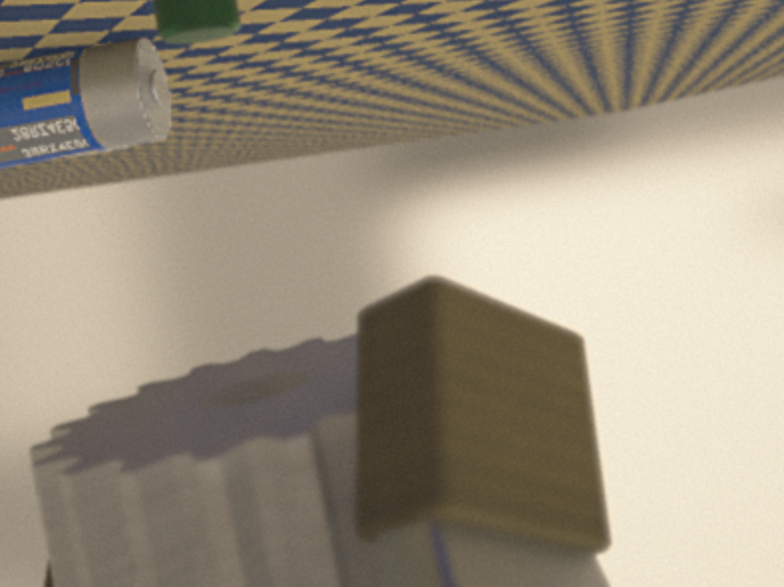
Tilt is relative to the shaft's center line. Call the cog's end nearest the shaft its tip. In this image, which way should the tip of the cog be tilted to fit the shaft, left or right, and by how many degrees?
Right, 2 degrees
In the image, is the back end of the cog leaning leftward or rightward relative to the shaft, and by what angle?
Rightward, 2°
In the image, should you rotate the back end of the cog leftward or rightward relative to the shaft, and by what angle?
Leftward, 2°
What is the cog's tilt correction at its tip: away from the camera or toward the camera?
The tip needs 2° away from the camera.
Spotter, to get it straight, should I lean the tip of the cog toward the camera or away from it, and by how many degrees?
Away from the camera, 2°
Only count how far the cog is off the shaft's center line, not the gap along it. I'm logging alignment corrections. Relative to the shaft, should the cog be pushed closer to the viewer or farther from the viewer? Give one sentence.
It should be pushed closer to the viewer.
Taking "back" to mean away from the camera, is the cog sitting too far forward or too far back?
too far back
